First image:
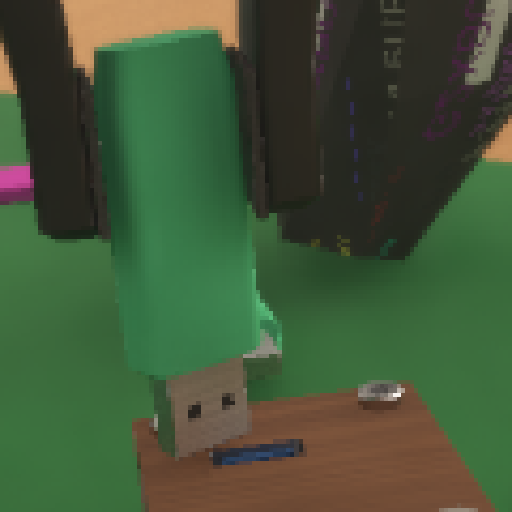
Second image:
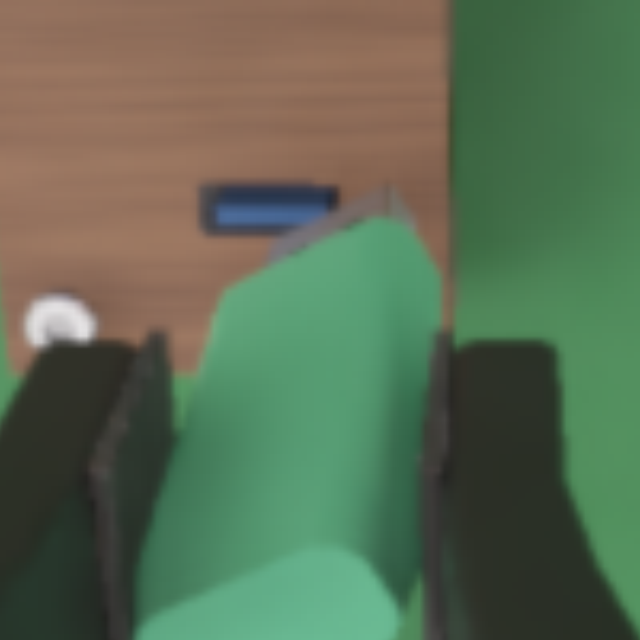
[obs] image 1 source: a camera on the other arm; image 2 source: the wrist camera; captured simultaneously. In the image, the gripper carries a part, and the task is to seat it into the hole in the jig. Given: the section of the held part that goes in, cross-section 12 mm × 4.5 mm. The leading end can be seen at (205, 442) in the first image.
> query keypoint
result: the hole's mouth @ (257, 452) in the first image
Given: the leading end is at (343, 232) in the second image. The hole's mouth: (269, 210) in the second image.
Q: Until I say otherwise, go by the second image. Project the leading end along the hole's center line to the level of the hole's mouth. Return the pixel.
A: (345, 223)

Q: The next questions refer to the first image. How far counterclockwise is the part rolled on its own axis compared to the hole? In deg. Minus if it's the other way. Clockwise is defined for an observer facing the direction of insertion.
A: 27.9

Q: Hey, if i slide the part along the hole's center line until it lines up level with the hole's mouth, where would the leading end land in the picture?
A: (207, 455)

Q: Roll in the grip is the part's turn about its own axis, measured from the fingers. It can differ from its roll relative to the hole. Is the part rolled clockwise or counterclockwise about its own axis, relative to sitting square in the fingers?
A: Counterclockwise

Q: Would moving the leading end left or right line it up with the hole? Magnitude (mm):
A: 6.6 mm right

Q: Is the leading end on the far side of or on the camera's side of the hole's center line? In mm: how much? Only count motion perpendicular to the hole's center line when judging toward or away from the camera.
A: 0.6 mm to the far side

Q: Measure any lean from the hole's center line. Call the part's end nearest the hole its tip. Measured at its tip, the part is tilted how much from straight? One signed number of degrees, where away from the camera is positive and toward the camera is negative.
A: -3.2°

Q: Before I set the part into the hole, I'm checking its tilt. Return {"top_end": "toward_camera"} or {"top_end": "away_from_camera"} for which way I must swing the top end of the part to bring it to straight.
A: {"top_end": "toward_camera"}

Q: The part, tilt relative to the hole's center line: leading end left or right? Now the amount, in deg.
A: 0.7° right

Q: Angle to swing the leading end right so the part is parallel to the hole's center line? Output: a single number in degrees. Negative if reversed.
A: -0.7

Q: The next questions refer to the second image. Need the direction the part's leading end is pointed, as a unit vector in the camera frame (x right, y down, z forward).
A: [-0.01, -0.45, 0.89]

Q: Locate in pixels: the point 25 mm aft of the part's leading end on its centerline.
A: (314, 383)

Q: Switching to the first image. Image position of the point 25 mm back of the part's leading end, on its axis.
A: (183, 260)

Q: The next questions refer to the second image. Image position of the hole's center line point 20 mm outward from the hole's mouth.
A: (234, 309)

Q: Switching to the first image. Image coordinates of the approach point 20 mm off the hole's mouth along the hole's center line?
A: (243, 311)

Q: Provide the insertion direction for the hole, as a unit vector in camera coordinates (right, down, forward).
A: [0.12, 0.93, 0.35]
